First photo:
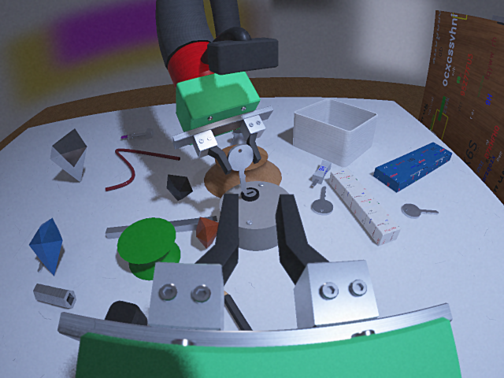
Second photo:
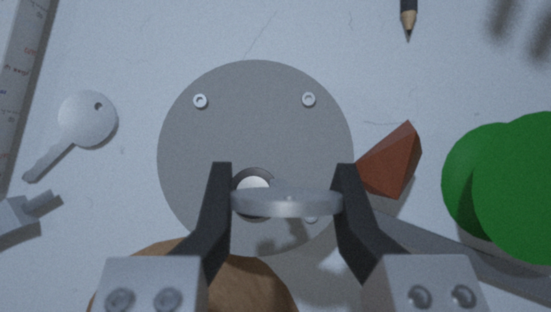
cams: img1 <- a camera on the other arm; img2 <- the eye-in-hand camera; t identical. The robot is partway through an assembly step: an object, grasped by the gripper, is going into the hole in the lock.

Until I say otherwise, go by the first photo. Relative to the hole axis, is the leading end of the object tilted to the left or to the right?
right
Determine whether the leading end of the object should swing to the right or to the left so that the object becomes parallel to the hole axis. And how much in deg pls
left, 3°
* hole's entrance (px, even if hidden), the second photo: (253, 193)
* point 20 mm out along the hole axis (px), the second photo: (249, 200)
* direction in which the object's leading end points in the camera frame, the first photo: [0.09, 0.79, 0.61]
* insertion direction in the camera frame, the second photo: [-0.01, 0.00, 1.00]
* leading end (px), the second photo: (275, 181)
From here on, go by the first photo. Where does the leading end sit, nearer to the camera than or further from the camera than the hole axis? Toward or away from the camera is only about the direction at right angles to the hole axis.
nearer
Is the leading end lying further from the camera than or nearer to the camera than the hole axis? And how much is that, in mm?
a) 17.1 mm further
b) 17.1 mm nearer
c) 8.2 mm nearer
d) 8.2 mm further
c
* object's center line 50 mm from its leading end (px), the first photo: (239, 150)
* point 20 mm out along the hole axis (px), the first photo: (249, 177)
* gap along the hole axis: 7.4 mm
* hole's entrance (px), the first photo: (250, 192)
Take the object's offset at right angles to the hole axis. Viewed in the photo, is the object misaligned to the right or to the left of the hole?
Left
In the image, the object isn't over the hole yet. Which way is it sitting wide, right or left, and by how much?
Left, 5.0 mm
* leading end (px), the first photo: (245, 192)
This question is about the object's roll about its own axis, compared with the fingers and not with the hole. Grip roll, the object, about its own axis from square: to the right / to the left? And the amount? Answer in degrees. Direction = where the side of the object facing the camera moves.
0°
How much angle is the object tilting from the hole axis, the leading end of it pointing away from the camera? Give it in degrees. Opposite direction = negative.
0
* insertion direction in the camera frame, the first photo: [0.04, 0.80, 0.60]
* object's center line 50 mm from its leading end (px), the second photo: (289, 205)
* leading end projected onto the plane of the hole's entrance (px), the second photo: (274, 180)
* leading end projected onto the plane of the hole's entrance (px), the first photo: (245, 198)
